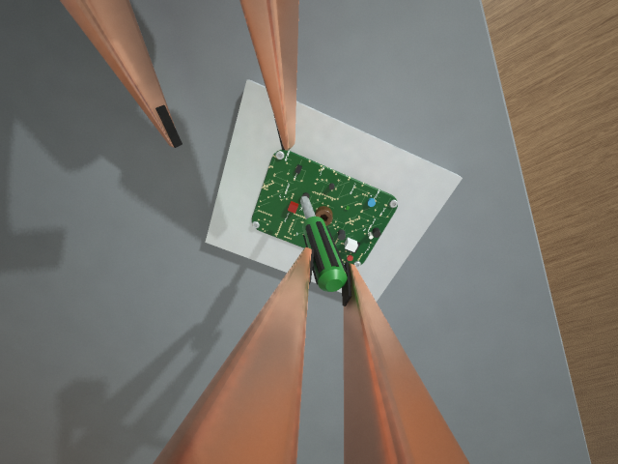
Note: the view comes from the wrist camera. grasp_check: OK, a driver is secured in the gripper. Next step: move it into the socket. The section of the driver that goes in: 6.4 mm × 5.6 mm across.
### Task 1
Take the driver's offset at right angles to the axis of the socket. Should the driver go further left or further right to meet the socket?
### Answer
right

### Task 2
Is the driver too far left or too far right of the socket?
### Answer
left

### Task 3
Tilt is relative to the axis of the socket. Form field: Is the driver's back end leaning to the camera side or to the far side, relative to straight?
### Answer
The back end leans 4.2° to the far side.

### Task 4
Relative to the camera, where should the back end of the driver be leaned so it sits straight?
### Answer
Toward the camera

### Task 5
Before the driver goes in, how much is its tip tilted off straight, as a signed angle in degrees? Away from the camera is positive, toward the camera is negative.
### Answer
-4.2°

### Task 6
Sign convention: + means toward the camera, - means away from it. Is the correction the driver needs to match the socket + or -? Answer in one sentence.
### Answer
The correction is -.

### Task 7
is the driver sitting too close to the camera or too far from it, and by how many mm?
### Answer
too close to the camera, 22 mm

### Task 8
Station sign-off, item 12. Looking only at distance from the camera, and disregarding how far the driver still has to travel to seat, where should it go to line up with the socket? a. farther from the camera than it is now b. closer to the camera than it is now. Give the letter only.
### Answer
a

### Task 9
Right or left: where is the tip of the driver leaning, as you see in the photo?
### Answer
left

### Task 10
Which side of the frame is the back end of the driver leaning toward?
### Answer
Right
